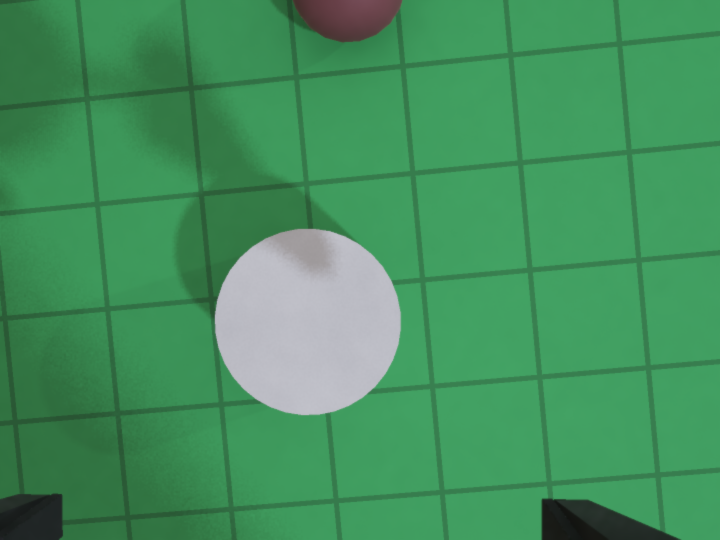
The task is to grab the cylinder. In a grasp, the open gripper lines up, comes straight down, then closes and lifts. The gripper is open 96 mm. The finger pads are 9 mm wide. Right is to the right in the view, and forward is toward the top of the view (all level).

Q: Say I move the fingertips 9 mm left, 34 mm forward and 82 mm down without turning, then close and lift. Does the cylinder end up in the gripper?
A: No.
